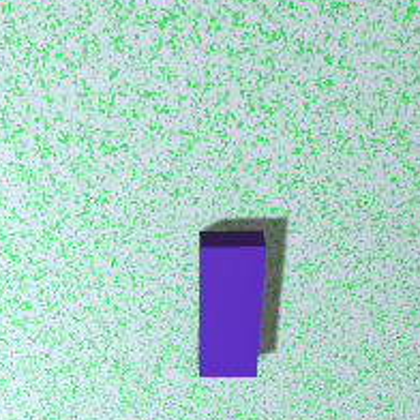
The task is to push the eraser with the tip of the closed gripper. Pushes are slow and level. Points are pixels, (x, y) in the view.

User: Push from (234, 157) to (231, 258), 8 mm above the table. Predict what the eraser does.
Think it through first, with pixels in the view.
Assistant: In the view, it goes mostly down.
The center of mass is at (229, 307).
The push's line passes through the center of mass.
Pushing down, through the center of mass, slides it with almost no turn.
Answer: It slides along with almost no turn.
